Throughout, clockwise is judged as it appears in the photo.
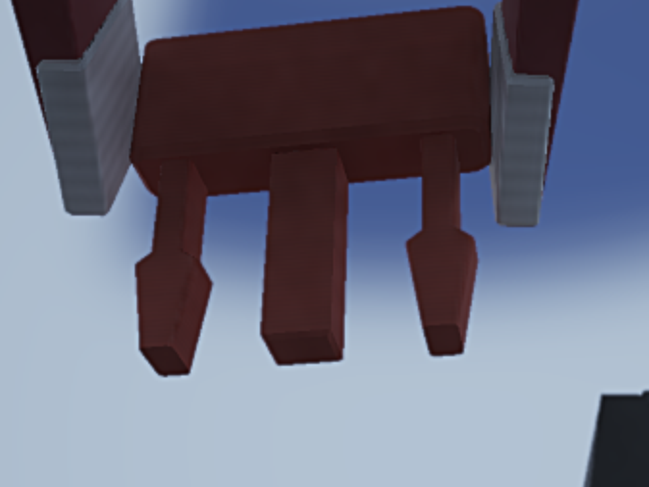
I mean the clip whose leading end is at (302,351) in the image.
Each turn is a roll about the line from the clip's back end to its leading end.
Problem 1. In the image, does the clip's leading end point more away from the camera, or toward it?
toward

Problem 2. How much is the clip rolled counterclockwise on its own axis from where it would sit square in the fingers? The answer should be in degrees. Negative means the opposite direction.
10
